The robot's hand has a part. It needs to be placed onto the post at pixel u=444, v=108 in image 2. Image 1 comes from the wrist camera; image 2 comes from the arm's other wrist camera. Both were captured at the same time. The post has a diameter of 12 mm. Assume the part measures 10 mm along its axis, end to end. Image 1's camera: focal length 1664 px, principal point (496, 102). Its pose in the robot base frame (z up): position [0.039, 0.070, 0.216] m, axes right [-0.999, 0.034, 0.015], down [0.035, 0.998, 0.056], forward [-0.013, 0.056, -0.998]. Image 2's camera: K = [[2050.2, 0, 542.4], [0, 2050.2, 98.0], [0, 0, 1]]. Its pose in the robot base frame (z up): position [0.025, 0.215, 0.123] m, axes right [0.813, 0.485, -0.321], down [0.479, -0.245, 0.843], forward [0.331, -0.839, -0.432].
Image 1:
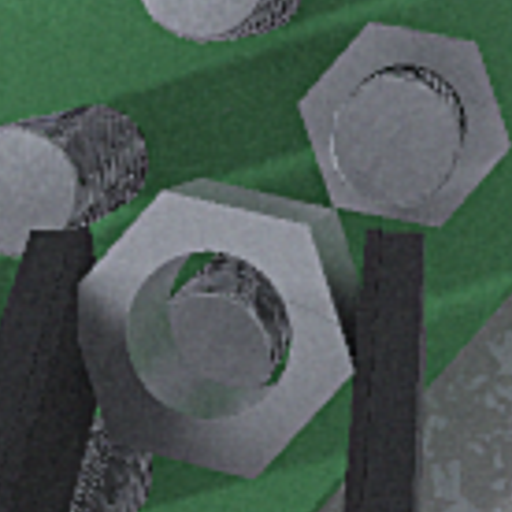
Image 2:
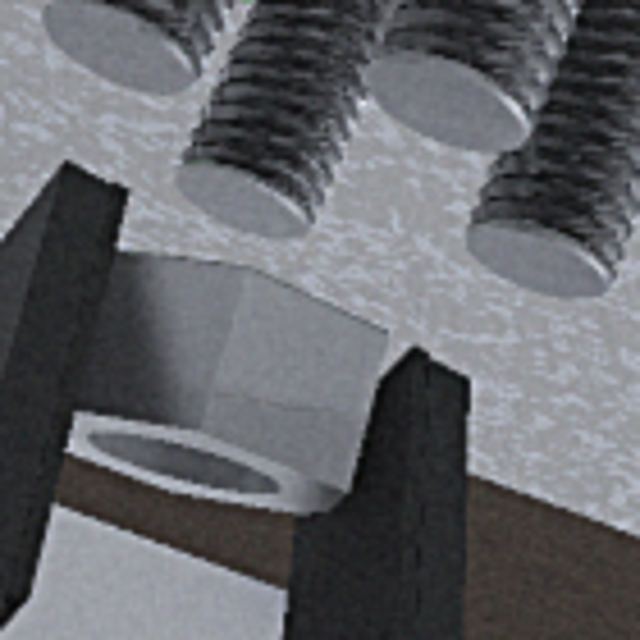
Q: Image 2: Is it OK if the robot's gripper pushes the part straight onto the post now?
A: Not yet. Tilt the part's tail end 6.7° left and 2.8° closer to the camera, pivoting on its leading end. Move the part 7.7 mm right and 4.9 mm closer to the camera. Then guide it straight on.
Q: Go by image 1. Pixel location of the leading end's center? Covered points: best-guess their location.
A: (244, 311)
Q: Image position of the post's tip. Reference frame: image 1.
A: (206, 357)
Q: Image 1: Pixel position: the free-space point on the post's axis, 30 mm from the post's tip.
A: (139, 444)
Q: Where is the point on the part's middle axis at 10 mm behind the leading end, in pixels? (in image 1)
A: (209, 334)
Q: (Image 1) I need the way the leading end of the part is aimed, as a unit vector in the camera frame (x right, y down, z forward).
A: [0.11, -0.05, 0.99]
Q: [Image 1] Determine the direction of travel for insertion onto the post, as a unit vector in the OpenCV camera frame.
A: [-0.02, -0.06, 1.00]
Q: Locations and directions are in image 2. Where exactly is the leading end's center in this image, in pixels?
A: (230, 307)
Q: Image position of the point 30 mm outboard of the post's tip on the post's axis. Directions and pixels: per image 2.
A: (269, 542)
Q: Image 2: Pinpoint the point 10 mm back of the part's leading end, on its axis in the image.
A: (185, 460)
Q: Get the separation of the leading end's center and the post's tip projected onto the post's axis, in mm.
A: 16.3
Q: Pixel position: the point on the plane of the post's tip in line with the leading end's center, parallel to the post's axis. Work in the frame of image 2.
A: (325, 91)
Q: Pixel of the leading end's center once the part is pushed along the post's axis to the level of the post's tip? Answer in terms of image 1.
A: (269, 278)
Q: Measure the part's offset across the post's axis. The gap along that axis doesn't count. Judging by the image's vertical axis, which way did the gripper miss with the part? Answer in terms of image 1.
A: Up
